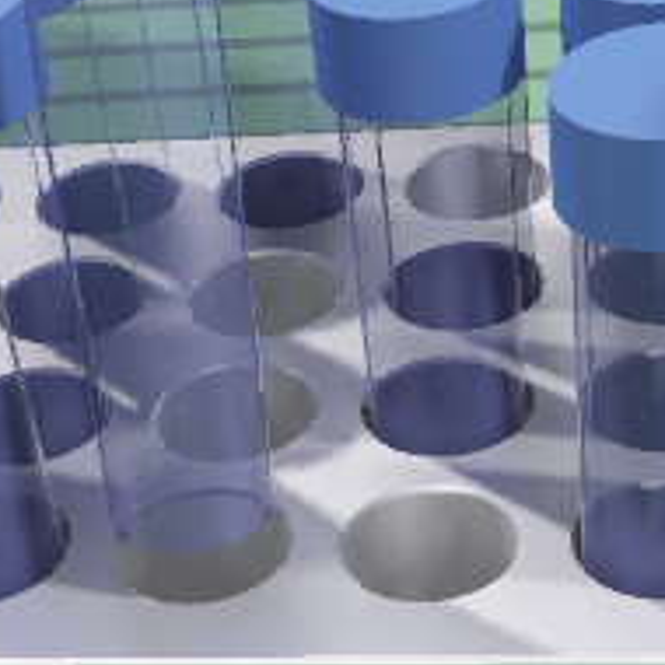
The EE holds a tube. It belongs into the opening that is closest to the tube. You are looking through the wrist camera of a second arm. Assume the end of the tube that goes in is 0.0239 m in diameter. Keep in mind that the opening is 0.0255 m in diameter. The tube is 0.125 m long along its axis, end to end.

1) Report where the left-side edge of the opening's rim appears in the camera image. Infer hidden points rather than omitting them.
(116,560)
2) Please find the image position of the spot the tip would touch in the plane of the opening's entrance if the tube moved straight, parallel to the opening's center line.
(200,549)
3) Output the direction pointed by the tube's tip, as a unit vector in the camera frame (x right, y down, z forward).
[0.09, 0.77, 0.63]
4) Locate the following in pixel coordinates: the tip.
(193,512)
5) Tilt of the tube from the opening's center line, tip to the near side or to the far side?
near side
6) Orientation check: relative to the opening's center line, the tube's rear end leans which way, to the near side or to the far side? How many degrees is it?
far side, 6 degrees
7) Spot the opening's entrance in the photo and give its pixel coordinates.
(202,544)
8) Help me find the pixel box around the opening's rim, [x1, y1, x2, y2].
[116, 491, 288, 600]
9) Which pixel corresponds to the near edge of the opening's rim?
(212,598)
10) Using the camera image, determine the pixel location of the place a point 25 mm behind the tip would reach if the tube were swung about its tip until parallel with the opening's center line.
(165,366)
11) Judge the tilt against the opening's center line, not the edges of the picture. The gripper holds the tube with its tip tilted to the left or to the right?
The tip is tilted to the left.
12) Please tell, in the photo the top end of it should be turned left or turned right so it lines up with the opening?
left
